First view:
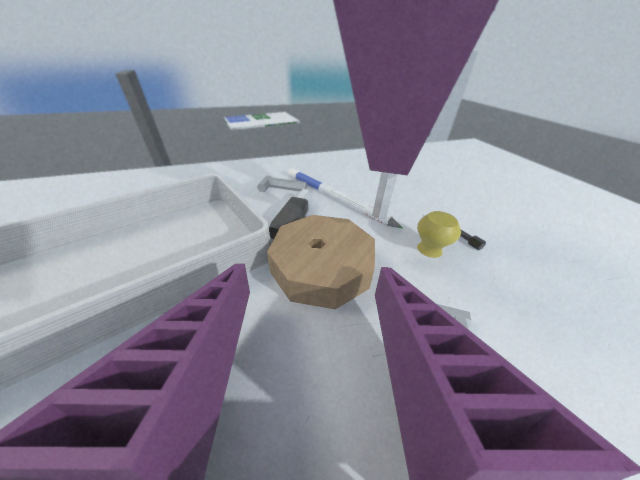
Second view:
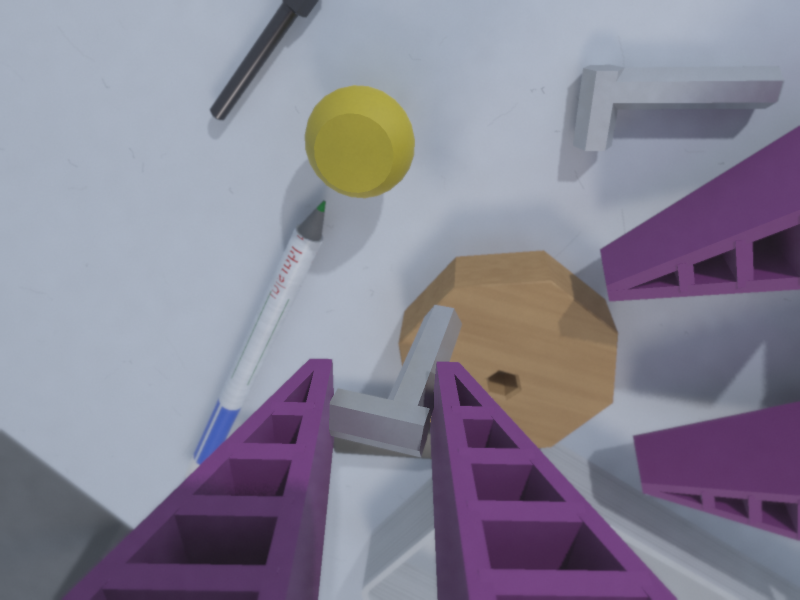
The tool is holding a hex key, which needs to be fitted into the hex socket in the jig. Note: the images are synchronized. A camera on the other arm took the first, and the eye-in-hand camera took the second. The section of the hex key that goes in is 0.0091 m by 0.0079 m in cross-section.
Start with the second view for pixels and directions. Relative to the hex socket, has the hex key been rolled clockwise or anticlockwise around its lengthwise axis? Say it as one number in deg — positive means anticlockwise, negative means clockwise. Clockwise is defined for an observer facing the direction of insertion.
13
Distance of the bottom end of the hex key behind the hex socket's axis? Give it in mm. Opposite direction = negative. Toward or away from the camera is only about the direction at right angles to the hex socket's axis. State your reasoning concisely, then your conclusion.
The second view: leading end at [443, 319], hex socket at [502, 385]
The first view: leading end at [379, 216], hex socket at [317, 242]
Let g be the gap along the axis, d the offset away from the second view's camera, and s the offset to the right in the second view
s ≈ -14.8 mm
In the second view it looks -16.0 mm out along the axis: 0.64 g + 0.76 d + 0.05 s = -16.0
In the first view it looks 34.6 mm across the axis (right is positive): -0.97 d - 0.24 s = 34.6
Solving: g = 14.2 mm, d = -32.0 mm
Final answer: -32.0
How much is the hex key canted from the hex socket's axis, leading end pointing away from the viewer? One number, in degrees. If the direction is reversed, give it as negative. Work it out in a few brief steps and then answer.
Leading end at [443, 319]
30 mm back along its center line: [411, 401]
If it were straight, that would be at [437, 406]
The difference has a component of 2.7 px toward the viewer
At about 3.96 px/mm, that's 2.7 / 3.96 = 0.7 mm
Its back end leans asin(0.7 / 30) = 1° that way, so its leading end points away from the viewer
Final answer: 1
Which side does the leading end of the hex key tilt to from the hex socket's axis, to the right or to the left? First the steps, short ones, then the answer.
Leading end at [443, 319]
30 mm back along its center line: [411, 401]
If it were straight, that would be at [437, 406]
The difference has a component of 25.8 px to the left
At about 5.2 px/mm, that's 25.8 / 5.2 = 5.0 mm
Its back end leans asin(5.0 / 30) = 10° that way, so its leading end points to the right
Final answer: Right
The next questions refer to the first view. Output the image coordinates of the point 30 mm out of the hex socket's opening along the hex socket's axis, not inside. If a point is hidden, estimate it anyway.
[317, 196]
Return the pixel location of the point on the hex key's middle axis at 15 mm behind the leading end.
[385, 190]
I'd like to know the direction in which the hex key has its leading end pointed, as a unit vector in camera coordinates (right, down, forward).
[-0.08, 0.85, 0.51]
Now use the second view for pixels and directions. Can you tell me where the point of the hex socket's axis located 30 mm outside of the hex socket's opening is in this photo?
[508, 467]
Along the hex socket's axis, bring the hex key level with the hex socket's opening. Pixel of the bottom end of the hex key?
[445, 288]
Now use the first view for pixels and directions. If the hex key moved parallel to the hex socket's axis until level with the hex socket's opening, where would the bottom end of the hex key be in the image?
[375, 236]
